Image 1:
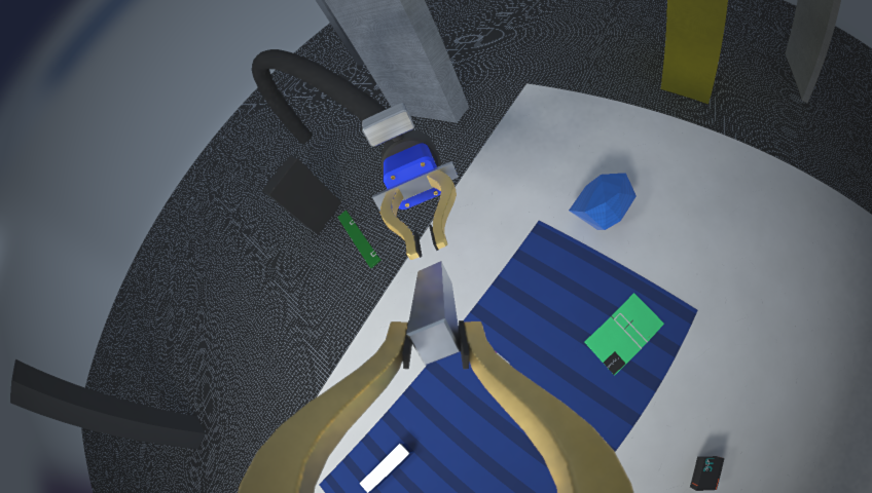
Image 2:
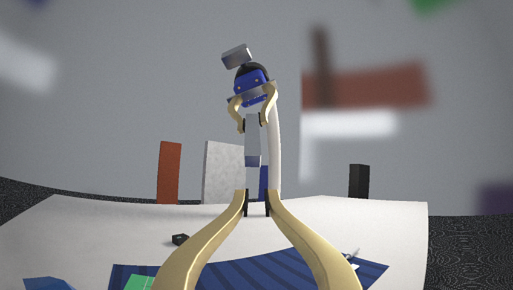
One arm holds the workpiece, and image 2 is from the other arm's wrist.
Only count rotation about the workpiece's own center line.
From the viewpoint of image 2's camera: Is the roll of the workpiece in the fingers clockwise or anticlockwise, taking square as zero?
clockwise
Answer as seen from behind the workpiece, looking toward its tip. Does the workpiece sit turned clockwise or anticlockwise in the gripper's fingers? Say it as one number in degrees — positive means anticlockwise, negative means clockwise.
+25
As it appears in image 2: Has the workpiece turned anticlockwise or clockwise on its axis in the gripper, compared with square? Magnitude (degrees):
clockwise, 25°
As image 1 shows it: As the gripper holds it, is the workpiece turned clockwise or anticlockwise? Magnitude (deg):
anticlockwise, 25°
